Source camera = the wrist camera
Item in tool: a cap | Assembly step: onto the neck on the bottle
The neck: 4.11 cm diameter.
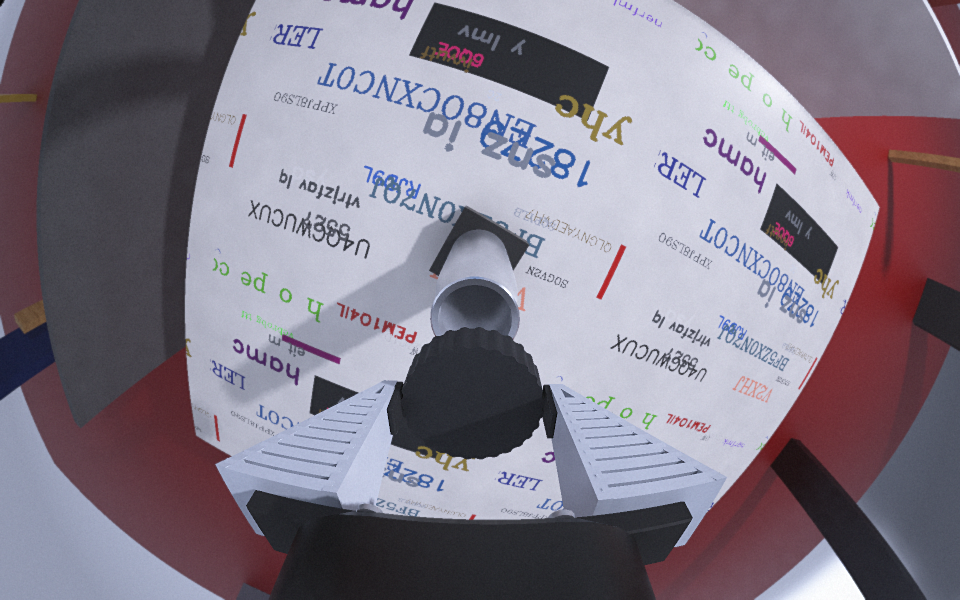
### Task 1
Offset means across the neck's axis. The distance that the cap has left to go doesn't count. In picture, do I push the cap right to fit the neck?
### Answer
No
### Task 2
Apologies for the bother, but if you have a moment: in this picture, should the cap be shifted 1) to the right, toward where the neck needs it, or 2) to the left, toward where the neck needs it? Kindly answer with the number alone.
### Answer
2
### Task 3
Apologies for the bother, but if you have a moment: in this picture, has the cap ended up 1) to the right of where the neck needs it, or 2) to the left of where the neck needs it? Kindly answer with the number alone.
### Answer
1
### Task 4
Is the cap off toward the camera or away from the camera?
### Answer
away from the camera
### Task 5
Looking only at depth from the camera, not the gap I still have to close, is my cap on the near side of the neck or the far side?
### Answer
It's on the far side.
